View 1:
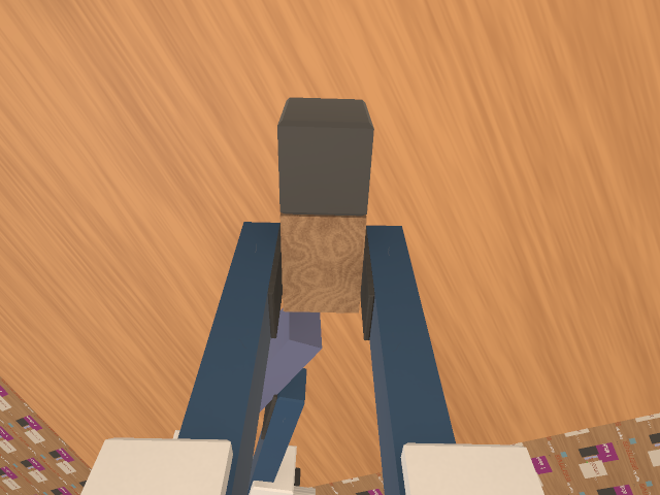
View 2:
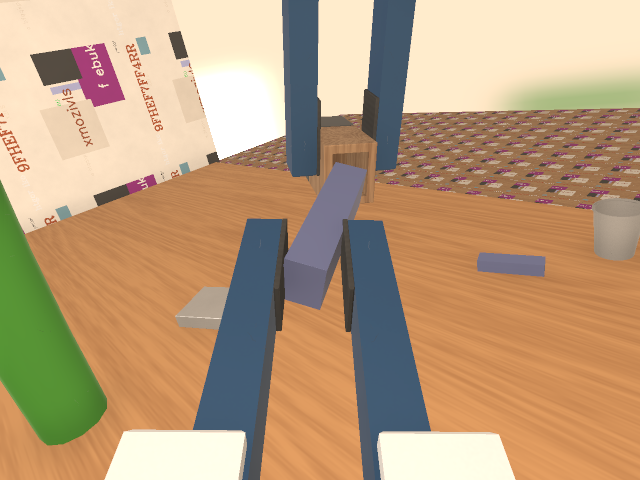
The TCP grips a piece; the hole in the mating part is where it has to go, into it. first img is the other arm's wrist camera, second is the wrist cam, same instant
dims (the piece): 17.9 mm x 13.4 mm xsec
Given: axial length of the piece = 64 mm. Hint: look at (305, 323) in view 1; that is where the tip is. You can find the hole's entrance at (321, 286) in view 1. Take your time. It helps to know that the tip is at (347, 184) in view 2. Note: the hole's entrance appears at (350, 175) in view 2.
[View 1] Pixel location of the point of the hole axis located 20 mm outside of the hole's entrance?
(320, 329)
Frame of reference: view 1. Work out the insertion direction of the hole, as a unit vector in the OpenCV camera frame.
[0.03, -0.86, -0.51]
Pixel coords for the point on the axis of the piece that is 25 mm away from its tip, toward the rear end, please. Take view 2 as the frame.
(333, 216)
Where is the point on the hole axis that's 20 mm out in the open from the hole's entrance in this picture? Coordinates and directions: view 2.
(363, 190)
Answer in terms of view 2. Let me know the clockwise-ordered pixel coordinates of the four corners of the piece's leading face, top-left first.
(335, 161), (367, 169), (359, 205), (329, 197)
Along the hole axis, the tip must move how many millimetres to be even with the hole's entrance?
16 mm
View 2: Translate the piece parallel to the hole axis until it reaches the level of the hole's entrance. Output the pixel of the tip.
(338, 172)
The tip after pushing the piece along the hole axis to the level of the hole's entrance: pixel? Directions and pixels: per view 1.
(305, 289)
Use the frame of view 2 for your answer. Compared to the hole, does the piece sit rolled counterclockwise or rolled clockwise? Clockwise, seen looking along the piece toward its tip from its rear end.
Clockwise
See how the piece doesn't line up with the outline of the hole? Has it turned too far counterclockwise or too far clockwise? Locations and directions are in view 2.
clockwise
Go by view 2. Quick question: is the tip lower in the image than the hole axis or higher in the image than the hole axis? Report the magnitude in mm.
2 mm higher
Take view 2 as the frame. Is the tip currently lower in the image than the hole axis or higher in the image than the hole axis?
Higher
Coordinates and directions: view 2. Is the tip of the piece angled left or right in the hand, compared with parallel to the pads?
Right
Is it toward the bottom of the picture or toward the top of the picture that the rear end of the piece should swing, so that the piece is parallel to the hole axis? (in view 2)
Up
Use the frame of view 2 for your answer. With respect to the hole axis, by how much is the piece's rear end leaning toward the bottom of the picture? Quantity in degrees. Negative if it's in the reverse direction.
+10.1
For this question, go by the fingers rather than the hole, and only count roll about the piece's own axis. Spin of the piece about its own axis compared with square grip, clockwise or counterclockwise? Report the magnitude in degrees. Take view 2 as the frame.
6.0 degrees clockwise
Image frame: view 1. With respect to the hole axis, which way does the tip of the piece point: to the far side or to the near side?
Near side
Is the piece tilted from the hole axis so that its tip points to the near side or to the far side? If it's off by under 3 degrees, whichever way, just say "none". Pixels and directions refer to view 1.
Near side
